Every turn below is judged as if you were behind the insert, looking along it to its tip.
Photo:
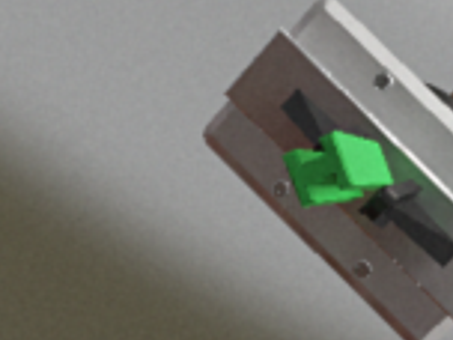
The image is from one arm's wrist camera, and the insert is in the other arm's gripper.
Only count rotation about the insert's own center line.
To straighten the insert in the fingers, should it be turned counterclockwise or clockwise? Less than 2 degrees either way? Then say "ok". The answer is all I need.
clockwise
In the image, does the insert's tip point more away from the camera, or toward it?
toward
